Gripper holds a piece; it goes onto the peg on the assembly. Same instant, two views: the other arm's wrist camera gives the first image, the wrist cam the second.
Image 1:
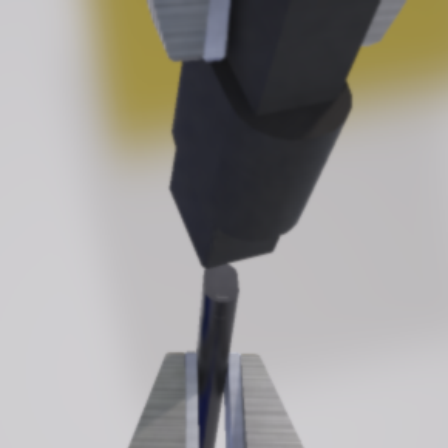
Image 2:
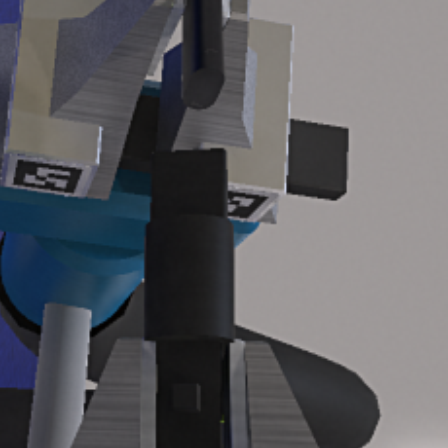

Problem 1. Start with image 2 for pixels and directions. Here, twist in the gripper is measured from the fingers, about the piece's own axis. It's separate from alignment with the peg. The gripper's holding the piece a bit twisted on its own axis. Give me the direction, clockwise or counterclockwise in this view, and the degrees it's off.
Counterclockwise, 9°
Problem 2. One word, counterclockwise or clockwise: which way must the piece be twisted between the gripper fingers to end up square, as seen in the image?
clockwise
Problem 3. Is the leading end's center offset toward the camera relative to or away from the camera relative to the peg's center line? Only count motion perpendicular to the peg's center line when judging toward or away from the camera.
Away
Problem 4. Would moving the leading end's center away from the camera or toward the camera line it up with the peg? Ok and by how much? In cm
Toward, 0.15 cm
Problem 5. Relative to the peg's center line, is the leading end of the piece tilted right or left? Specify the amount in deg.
Right, 1°
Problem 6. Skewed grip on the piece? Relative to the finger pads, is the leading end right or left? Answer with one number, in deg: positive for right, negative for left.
-1
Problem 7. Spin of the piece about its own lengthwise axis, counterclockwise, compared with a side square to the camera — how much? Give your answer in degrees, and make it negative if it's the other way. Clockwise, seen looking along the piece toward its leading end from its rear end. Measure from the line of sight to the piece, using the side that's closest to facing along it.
3
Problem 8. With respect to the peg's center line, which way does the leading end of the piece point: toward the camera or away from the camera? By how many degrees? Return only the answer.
Toward, 17°
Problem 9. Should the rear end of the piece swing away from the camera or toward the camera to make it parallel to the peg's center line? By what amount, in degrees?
Toward, 17°
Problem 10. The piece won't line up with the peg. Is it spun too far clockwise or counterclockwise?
It's spun 20° too far counterclockwise.
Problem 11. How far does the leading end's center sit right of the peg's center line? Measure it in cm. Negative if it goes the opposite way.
-0.19
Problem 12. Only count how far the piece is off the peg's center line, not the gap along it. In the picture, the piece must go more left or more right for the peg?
More right
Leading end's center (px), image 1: [220, 219]
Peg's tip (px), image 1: [221, 281]
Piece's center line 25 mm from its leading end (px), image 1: [268, 55]
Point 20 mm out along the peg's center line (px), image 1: [236, 158]
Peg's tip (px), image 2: [203, 89]
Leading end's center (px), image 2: [191, 167]
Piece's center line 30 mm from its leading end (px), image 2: [190, 383]
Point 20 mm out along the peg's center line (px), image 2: [205, 205]
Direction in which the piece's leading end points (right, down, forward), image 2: [0.02, -0.99, 0.13]
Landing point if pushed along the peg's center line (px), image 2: [190, 97]
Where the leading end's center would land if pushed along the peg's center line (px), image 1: [212, 291]
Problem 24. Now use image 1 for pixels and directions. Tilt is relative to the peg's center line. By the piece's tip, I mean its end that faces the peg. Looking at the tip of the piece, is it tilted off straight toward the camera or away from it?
Away
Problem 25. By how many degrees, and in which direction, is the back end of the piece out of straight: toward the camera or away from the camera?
16°, toward the camera
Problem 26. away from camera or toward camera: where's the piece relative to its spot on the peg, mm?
toward camera, 2.1 mm
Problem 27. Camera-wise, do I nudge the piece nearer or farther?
farther
